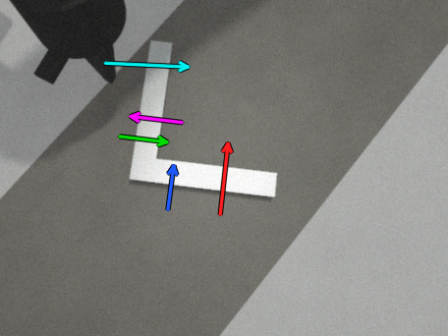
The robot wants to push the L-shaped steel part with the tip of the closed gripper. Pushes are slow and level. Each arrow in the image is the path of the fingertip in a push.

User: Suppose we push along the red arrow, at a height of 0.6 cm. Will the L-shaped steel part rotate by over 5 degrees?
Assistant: Yes.

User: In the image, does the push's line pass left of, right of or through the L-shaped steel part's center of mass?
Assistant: Right of it

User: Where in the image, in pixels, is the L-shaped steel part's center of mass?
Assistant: [179, 140]

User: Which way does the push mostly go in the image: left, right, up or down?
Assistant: up
